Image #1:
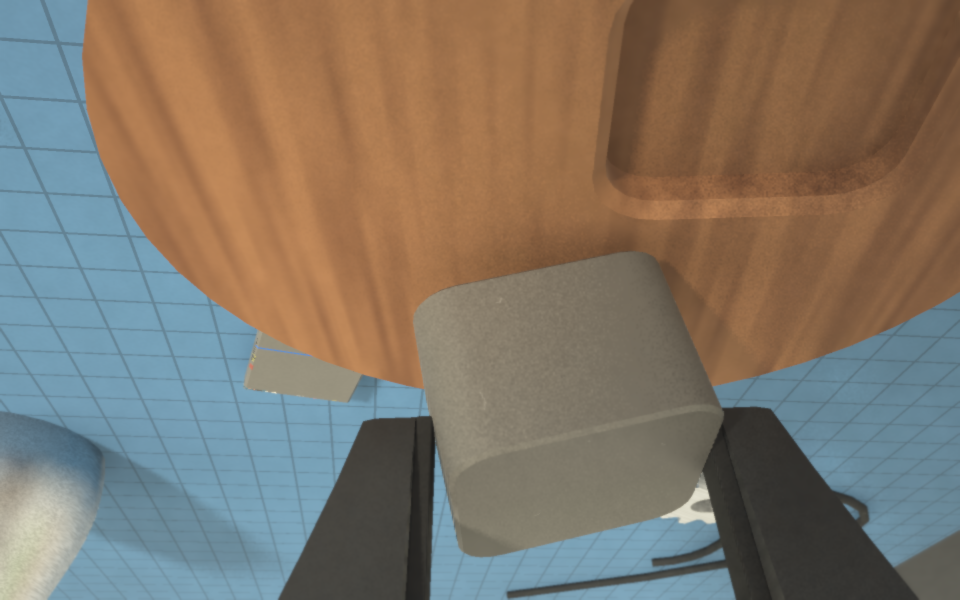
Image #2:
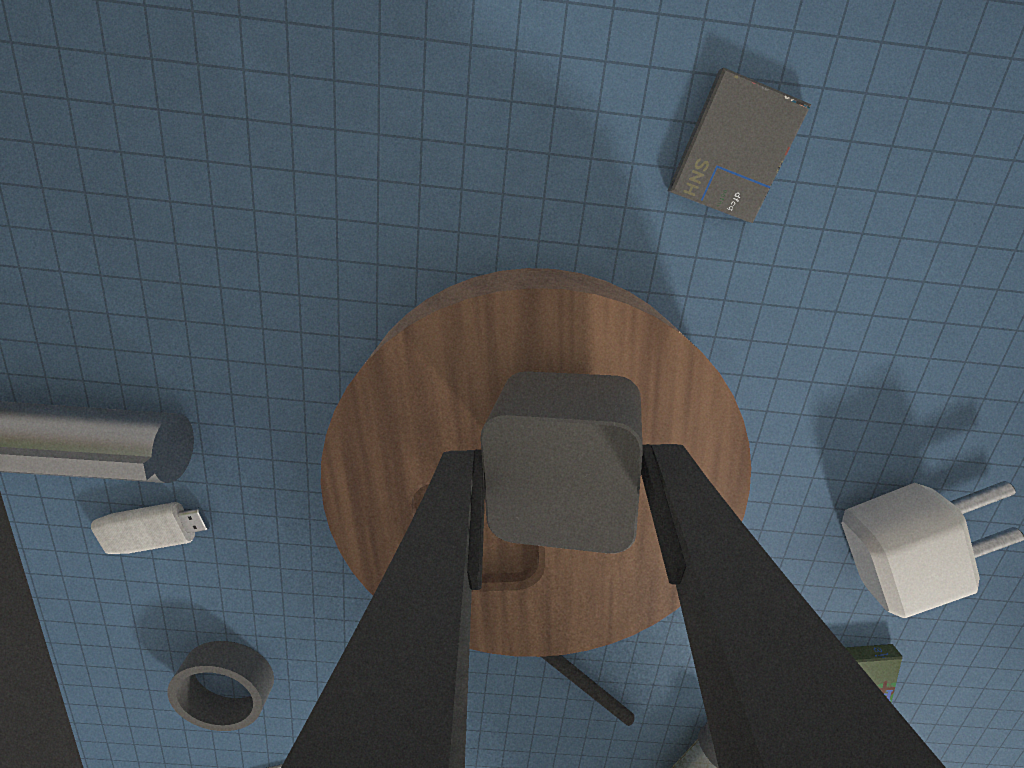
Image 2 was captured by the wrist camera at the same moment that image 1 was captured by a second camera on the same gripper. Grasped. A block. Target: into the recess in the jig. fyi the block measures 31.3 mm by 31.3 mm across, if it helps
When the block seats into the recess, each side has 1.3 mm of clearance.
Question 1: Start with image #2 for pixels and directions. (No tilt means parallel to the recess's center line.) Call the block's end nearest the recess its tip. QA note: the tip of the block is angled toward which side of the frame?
Right
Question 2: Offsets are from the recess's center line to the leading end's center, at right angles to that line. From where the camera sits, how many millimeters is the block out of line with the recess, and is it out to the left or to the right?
24.8 mm, to the right
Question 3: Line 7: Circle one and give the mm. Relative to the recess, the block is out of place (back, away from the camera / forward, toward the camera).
Forward, toward the camera, 34.8 mm
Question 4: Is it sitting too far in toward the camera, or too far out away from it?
Too far in toward the camera
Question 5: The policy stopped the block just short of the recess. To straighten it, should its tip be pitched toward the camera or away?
Its tip should be pitched away from the camera.
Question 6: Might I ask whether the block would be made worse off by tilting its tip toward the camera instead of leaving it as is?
Yes
